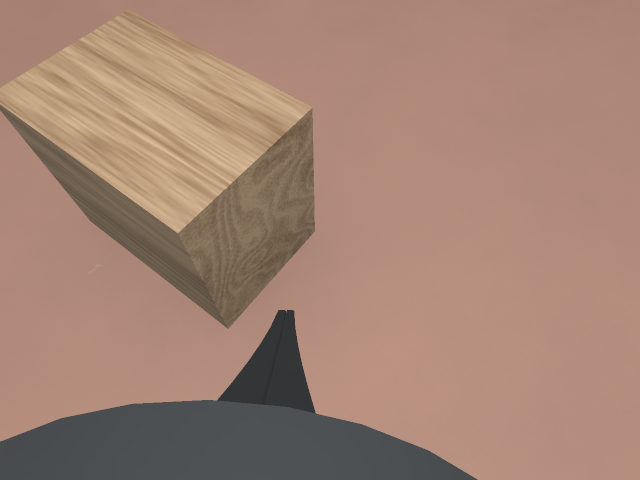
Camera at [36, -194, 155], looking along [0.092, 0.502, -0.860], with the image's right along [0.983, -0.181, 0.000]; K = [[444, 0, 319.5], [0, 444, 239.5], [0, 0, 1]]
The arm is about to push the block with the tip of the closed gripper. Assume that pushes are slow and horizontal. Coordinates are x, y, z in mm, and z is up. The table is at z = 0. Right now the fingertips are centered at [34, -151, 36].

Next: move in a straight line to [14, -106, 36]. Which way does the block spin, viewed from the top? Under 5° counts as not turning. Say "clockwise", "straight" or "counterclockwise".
straight

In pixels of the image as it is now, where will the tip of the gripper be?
[203, 207]

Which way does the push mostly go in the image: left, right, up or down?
up

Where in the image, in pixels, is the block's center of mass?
[180, 175]
